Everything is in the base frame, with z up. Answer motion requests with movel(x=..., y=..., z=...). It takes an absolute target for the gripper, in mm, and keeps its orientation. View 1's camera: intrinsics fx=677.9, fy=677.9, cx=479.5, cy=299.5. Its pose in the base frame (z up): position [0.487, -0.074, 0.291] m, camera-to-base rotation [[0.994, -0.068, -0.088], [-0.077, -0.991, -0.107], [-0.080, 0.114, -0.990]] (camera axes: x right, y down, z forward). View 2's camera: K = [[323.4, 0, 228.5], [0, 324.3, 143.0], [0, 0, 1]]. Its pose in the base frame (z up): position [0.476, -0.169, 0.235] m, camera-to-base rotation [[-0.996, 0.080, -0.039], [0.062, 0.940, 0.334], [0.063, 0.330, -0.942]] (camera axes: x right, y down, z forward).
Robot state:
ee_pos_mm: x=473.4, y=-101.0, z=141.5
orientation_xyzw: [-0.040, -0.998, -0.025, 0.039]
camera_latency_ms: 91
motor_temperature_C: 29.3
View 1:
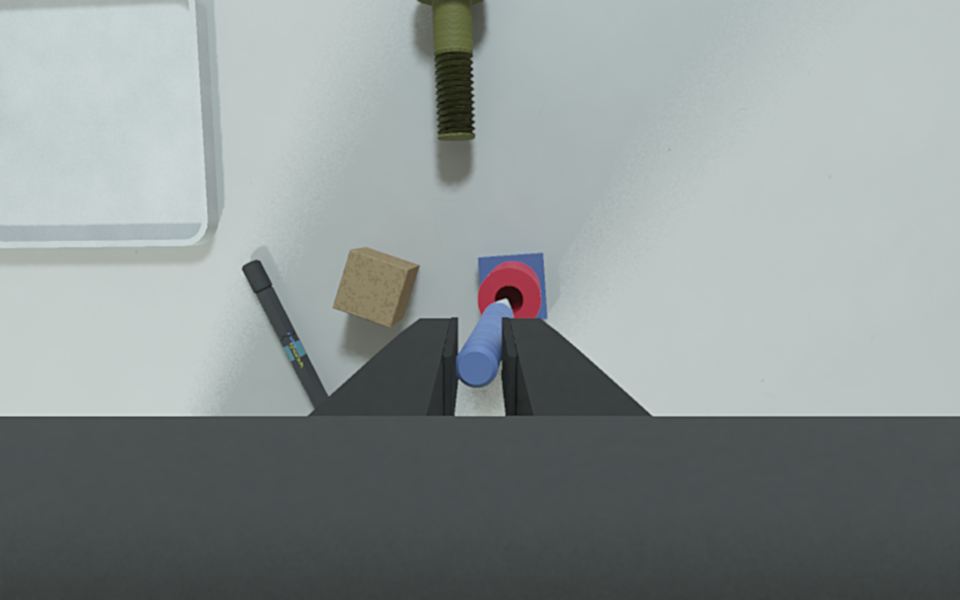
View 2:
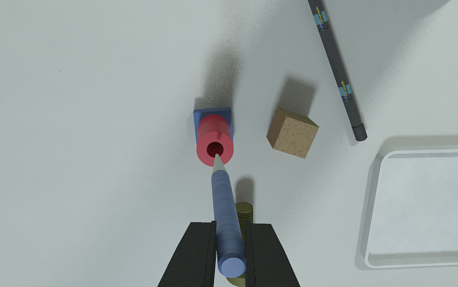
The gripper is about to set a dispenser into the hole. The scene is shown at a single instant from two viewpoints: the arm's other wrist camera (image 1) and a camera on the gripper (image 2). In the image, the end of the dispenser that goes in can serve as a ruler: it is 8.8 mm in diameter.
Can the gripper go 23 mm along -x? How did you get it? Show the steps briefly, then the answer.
Now at x=473.4, y=-101.0, z=141.5
Move by x=-23.0, y=0.0, z=0.0
x: 473.4 - 23.0 = 450.4
y: -101.0 + 0.0 = -101.0
z: 141.5 + 0.0 = 141.5
=> movel(x=450.4, y=-101.0, z=141.5)
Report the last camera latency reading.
91 ms
